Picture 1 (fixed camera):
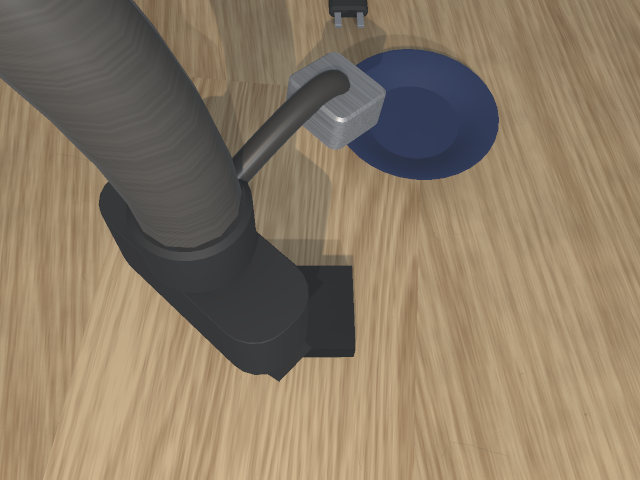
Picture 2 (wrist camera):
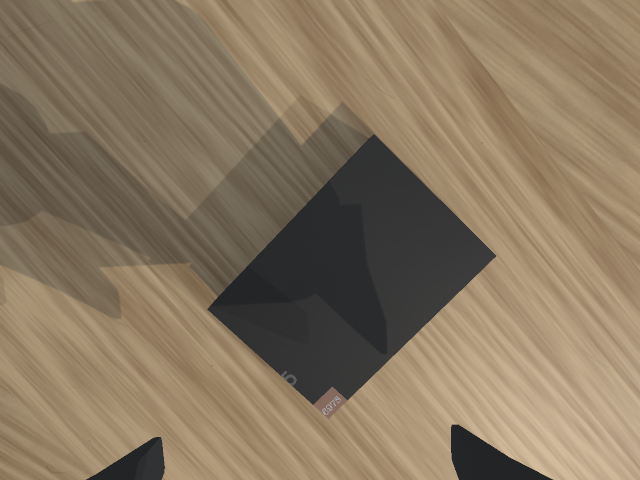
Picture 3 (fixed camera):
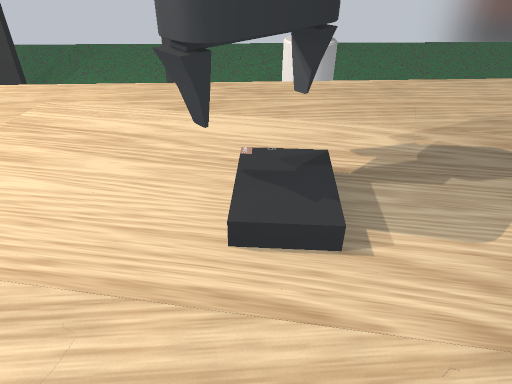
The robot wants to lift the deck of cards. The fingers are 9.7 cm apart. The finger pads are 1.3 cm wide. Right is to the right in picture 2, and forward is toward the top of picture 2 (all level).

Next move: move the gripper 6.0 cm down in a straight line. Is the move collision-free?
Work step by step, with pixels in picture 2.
Path of the gripper's tip: (306, 447) to (311, 371)
Height above the table: 5.2 cm to -0.8 cm
After 5.2 cm, a finger hits the table at (418, 363).
Answer: No.
